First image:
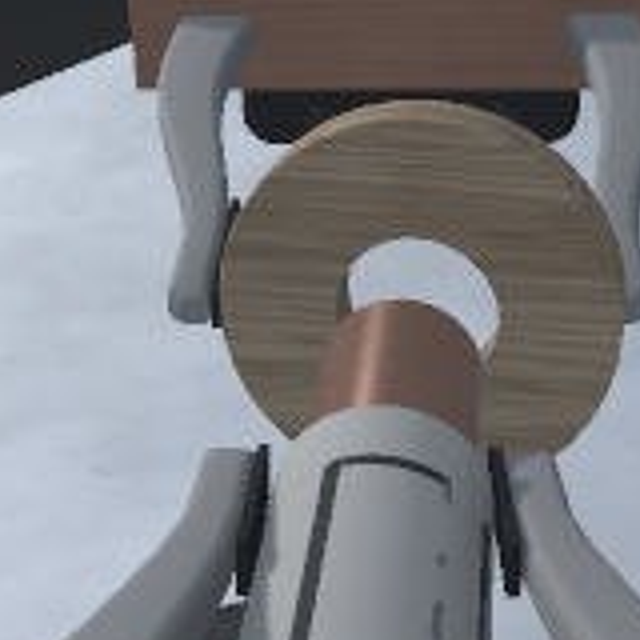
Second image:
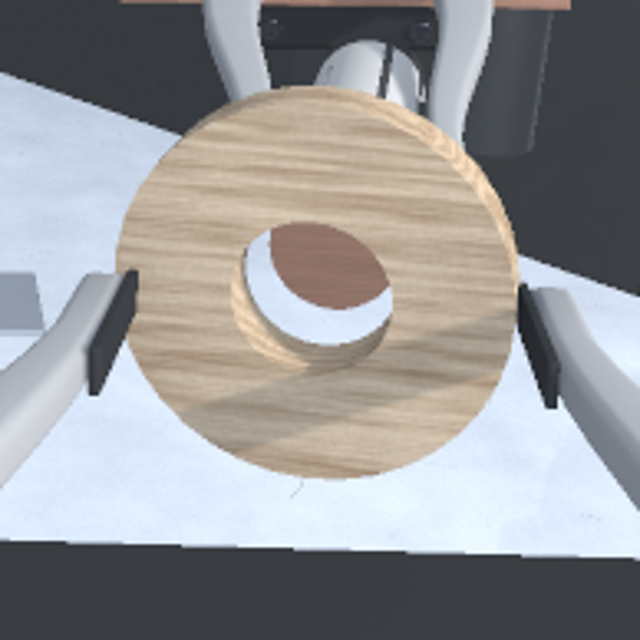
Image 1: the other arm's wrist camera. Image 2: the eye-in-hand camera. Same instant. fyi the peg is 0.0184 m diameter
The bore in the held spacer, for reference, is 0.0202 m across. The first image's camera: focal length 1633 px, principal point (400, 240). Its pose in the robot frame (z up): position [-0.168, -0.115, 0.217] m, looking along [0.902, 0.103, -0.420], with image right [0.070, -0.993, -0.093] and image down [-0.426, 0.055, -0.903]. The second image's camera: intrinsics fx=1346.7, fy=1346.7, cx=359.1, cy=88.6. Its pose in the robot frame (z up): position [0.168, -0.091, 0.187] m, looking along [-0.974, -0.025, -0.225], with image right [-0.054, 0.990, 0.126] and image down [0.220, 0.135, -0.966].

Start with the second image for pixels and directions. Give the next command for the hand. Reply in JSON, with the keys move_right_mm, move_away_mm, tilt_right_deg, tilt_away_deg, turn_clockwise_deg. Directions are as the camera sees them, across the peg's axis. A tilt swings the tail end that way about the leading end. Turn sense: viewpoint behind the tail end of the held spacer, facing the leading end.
{"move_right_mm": 1.0, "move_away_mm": 0.4, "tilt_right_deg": 5, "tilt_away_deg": -5, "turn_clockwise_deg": 0}
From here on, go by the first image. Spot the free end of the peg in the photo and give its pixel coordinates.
(402, 369)
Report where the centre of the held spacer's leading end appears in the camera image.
(416, 316)
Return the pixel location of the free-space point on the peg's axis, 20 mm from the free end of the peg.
(413, 290)
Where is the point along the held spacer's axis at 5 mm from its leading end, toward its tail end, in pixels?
(423, 299)
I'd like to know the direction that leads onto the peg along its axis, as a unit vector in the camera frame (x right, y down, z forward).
[-0.07, 0.43, -0.90]
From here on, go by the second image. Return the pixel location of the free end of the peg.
(336, 246)
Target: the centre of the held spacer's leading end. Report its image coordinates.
(322, 272)
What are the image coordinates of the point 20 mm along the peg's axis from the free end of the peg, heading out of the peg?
(324, 301)
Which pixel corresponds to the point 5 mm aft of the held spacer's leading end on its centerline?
(315, 289)
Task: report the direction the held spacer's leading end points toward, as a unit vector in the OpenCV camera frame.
[0.16, -0.28, 0.95]
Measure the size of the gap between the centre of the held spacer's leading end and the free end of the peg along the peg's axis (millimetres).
12.1
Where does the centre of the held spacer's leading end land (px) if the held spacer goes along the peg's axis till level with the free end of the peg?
(330, 241)
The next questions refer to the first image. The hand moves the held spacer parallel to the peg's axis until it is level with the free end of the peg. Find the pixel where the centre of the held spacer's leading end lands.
(410, 365)
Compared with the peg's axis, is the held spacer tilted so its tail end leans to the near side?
no
